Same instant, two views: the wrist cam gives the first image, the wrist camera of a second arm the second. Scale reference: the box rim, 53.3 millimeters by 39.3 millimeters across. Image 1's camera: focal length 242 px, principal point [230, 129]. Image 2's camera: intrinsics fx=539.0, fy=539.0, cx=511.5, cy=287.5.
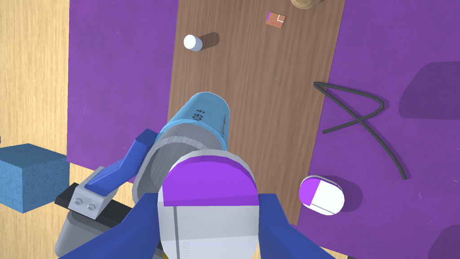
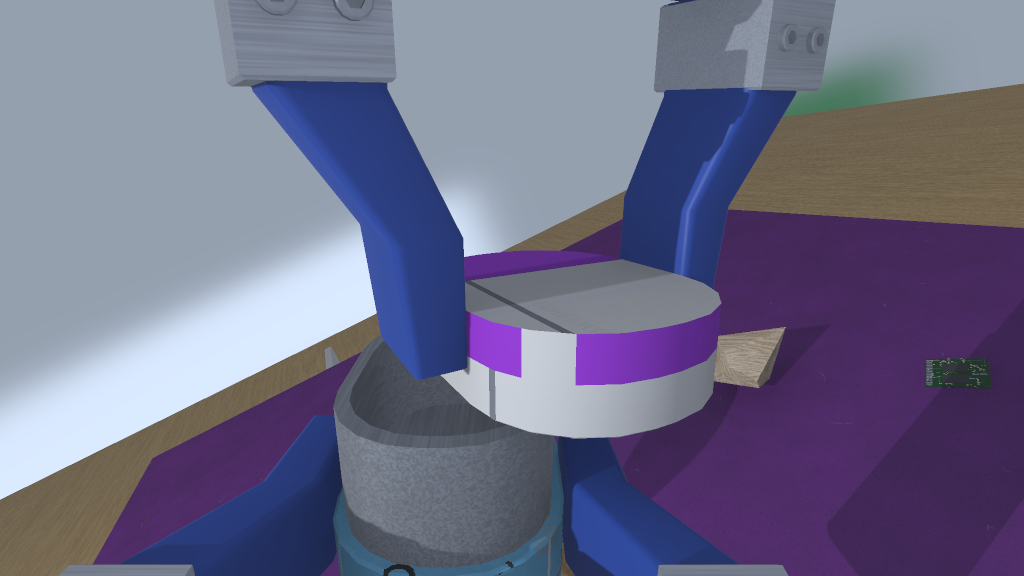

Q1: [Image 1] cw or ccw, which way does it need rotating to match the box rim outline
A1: cw
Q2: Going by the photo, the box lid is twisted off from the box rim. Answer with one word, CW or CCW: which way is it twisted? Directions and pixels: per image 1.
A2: CCW
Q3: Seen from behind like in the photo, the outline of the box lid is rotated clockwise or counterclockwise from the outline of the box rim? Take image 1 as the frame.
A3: counterclockwise
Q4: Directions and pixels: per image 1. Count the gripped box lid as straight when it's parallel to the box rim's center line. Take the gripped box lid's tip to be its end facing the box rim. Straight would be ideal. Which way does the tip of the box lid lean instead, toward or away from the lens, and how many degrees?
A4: Away from the lens, 3°
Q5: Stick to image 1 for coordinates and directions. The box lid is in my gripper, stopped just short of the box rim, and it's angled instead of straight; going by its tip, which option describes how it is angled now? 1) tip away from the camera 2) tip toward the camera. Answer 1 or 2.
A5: 1
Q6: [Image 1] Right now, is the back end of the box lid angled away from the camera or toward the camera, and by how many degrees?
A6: Toward the camera, 3 degrees
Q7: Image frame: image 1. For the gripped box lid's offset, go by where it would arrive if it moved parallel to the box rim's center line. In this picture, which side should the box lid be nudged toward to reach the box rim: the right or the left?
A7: It should be nudged toward the left.
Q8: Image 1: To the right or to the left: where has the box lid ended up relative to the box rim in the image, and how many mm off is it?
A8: To the right, 20.2 mm
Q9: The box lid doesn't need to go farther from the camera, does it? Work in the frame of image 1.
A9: No, it doesn't.
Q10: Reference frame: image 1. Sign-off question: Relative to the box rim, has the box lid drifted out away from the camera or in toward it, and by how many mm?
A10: Out away from the camera, 4.4 mm
